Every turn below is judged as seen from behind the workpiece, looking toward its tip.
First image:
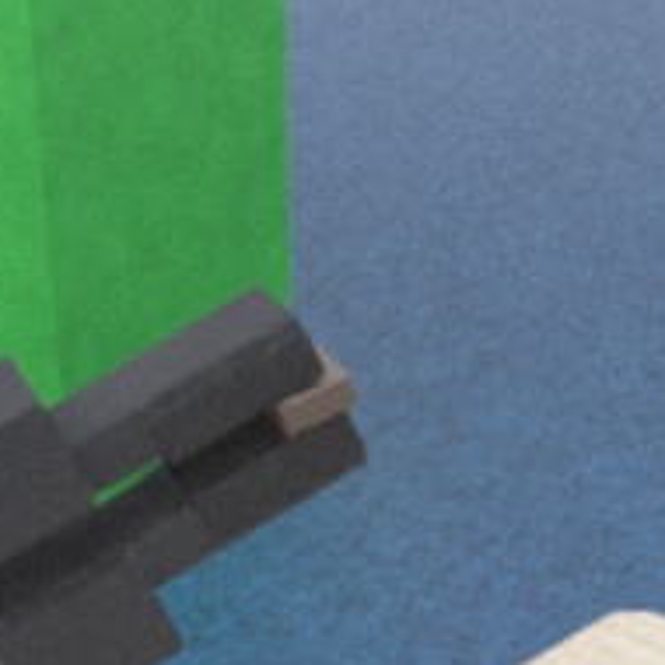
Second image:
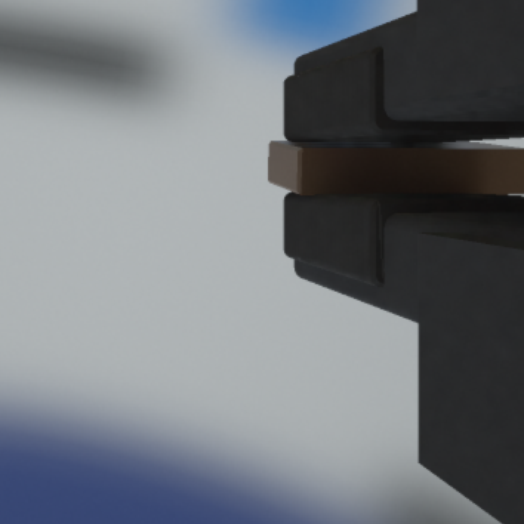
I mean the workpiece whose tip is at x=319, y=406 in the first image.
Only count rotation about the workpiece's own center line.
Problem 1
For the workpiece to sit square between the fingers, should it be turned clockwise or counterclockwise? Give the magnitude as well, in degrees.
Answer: 5.5° clockwise
